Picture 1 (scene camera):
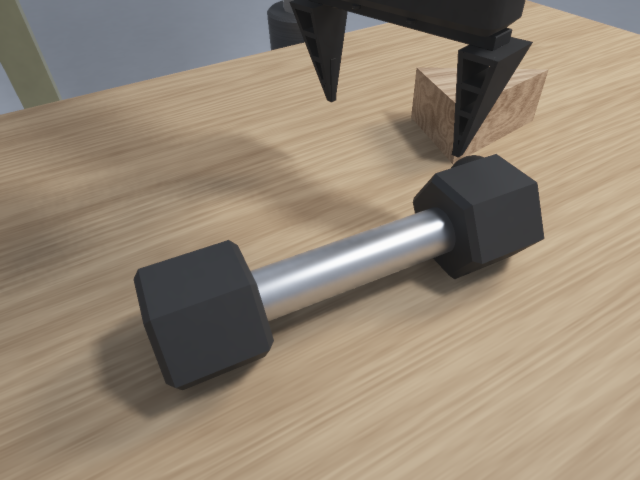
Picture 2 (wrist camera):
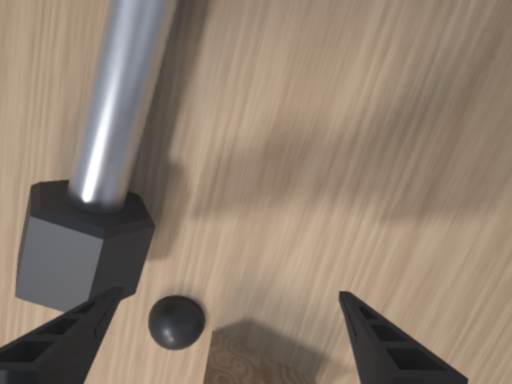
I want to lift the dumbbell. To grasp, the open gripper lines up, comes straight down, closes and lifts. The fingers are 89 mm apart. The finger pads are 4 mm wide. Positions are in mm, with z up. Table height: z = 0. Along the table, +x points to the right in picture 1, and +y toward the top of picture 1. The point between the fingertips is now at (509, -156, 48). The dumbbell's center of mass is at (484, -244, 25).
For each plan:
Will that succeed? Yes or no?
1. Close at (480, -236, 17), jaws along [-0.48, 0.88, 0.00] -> Yes
